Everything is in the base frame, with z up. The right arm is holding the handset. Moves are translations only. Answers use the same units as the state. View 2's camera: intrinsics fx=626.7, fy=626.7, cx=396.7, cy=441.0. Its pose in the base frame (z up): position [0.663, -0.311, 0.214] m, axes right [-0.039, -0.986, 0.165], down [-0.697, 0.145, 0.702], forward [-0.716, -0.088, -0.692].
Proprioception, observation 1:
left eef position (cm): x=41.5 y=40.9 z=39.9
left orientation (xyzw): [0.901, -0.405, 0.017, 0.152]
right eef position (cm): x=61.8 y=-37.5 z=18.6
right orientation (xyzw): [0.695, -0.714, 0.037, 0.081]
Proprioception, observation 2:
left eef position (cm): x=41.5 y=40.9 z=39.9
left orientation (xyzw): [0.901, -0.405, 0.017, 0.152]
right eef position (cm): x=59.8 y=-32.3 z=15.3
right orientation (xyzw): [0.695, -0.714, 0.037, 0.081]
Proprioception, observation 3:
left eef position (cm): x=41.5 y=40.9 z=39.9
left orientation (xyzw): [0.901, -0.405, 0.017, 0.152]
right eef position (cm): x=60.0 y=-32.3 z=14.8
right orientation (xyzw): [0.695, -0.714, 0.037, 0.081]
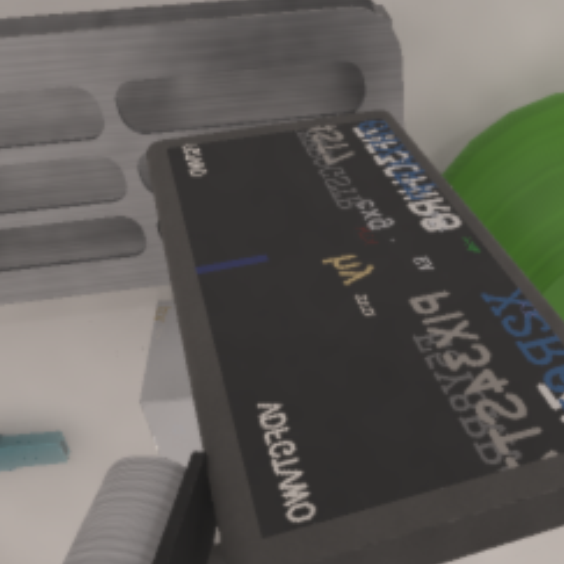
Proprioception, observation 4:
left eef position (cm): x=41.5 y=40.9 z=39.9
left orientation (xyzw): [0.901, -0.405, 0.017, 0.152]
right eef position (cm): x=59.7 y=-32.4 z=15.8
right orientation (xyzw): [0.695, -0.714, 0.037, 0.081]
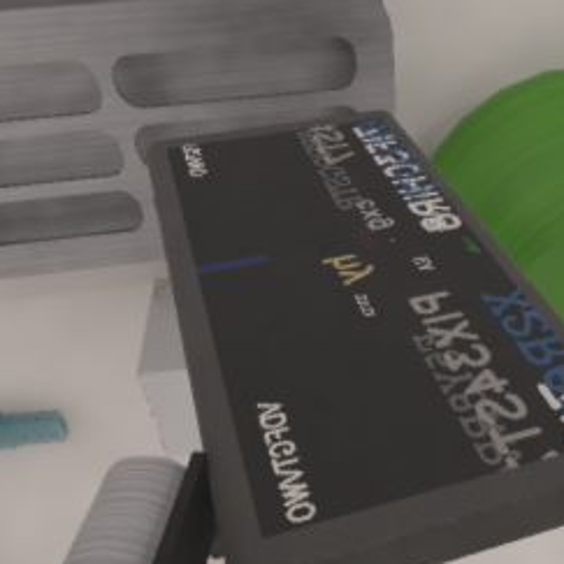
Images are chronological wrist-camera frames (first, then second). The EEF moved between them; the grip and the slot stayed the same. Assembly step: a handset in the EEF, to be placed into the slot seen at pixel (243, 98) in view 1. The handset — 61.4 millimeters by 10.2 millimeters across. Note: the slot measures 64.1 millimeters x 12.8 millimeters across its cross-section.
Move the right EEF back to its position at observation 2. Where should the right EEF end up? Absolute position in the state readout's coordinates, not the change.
x=59.8 y=-32.3 z=15.3
